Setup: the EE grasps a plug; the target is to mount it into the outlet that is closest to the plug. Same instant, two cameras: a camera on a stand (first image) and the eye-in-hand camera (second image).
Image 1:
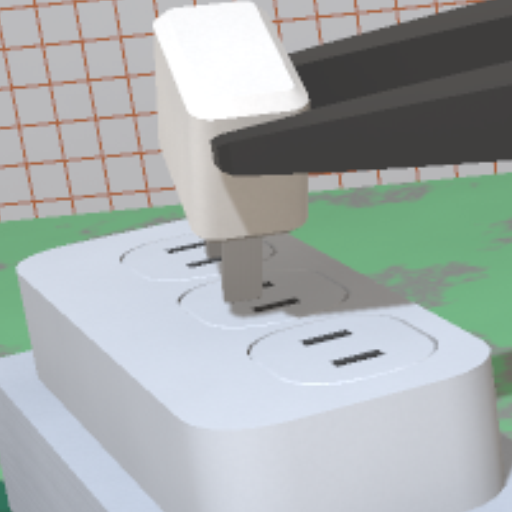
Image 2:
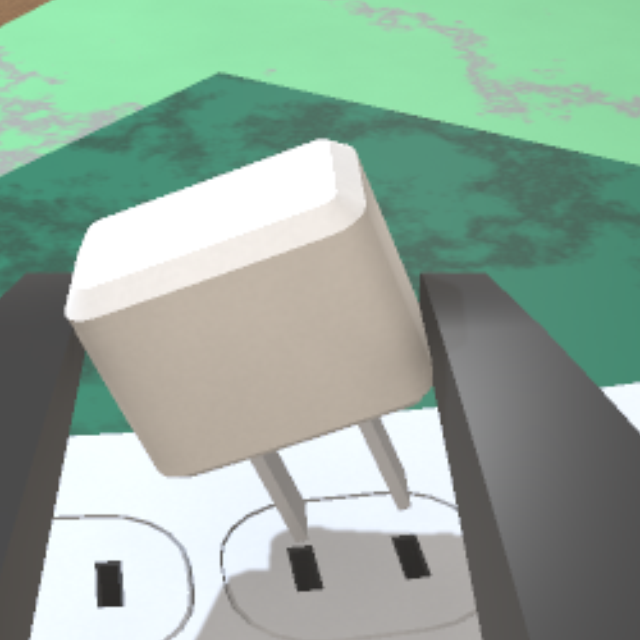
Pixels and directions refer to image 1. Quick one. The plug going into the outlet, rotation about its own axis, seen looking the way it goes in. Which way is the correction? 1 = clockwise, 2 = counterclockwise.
2

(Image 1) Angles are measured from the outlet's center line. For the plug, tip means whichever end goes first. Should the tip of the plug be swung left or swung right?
It should be swung right.

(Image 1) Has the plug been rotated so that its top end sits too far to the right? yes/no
yes

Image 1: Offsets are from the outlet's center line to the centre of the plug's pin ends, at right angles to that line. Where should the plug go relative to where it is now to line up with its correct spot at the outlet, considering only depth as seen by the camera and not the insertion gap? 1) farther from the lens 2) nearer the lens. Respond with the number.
1

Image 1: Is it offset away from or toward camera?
Toward

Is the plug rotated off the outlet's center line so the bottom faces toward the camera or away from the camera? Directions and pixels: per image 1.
away

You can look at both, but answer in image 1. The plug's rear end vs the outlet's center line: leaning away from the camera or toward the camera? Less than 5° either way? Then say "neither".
toward
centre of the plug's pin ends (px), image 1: (233, 277)
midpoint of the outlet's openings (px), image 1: (263, 296)
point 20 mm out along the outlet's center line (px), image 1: (245, 181)
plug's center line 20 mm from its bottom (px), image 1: (231, 177)
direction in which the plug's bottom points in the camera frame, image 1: [-0.07, 0.77, 0.63]
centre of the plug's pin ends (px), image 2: (352, 509)
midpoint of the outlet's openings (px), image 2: (358, 562)
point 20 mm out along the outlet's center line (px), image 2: (366, 427)
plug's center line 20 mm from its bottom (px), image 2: (290, 387)
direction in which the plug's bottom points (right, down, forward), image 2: [0.38, 0.85, 0.36]
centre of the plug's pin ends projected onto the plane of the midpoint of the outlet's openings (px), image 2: (350, 538)
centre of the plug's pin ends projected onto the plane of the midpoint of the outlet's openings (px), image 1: (237, 302)
